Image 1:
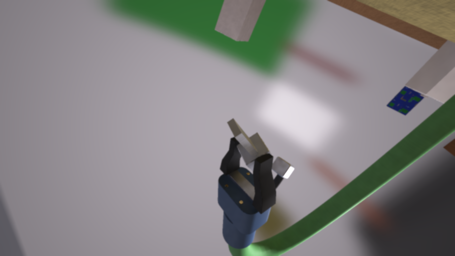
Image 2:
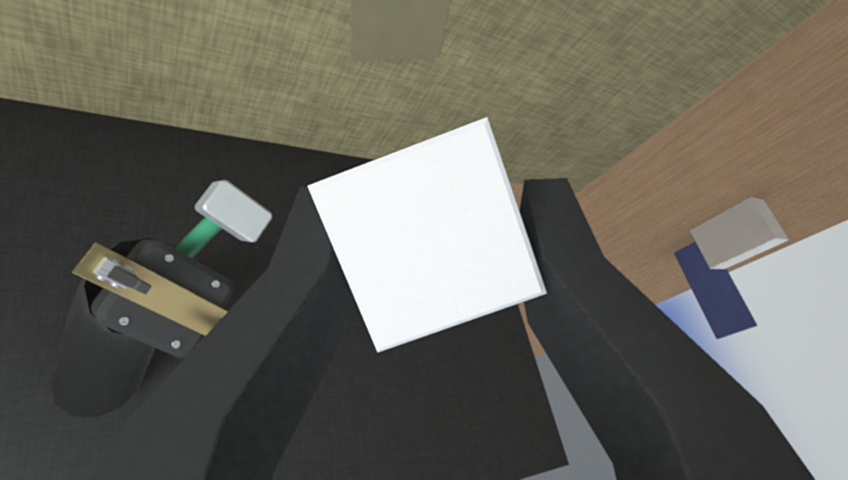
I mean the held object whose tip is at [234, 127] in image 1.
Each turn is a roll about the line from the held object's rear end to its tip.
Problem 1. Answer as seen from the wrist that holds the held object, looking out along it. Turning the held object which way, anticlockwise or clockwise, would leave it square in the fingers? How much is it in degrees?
Clockwise, 18°
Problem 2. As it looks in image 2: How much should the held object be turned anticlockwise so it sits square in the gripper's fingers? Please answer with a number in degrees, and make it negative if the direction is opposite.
-18
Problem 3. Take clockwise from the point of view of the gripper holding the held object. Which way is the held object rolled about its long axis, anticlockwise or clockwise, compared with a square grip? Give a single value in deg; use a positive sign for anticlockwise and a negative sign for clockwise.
+18
